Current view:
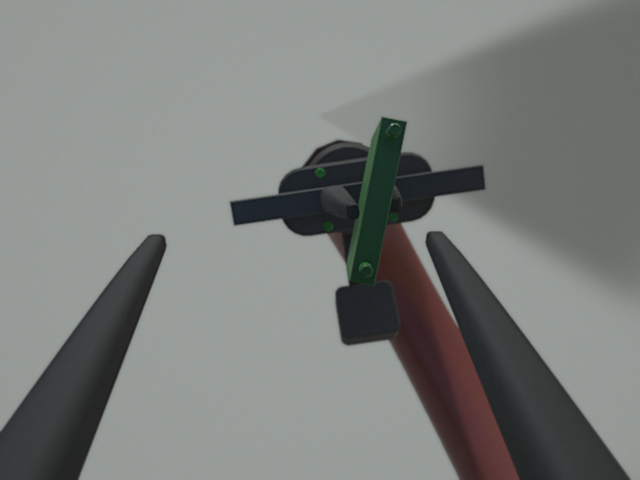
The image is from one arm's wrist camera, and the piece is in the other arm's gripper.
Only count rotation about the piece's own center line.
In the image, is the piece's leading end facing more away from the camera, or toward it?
toward
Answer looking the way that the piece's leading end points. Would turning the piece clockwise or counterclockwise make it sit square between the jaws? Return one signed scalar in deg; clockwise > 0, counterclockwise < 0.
19
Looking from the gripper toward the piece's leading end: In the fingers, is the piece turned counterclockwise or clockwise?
counterclockwise
